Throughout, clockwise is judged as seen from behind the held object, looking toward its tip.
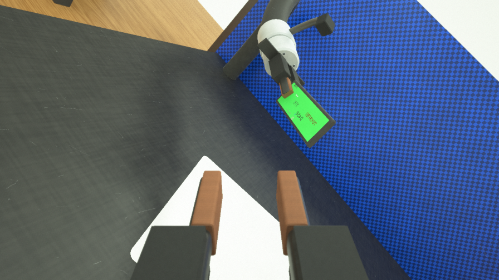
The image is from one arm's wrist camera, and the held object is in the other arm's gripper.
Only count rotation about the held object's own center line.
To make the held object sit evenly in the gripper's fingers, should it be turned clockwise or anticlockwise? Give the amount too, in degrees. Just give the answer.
anticlockwise, 7°
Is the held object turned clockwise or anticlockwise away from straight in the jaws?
clockwise
